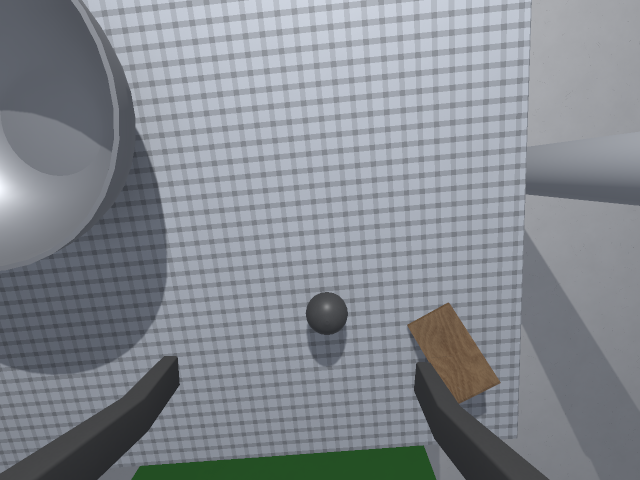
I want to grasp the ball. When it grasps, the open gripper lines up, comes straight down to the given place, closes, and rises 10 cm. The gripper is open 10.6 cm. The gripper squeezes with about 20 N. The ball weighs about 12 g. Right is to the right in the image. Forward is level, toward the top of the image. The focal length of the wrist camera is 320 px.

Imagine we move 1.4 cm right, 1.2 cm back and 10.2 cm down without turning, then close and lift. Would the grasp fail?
Yes

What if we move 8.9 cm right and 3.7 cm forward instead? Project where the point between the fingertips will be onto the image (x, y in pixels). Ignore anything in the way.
[507, 296]

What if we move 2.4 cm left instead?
[243, 373]

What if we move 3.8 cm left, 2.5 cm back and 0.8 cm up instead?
[210, 434]
